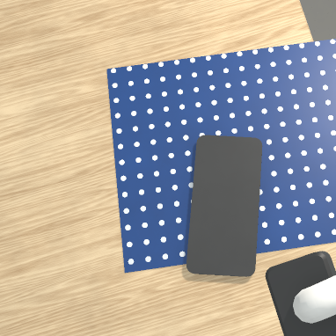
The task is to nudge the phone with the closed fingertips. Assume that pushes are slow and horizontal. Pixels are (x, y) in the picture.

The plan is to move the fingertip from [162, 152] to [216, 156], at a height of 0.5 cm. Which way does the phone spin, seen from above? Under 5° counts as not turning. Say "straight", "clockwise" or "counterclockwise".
clockwise
